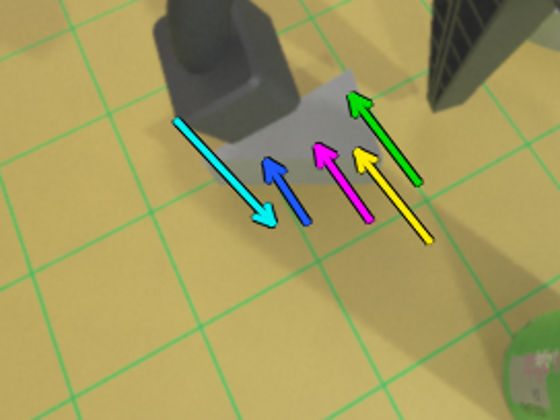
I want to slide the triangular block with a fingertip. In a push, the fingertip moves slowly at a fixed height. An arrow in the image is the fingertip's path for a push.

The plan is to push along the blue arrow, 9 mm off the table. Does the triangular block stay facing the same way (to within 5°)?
No
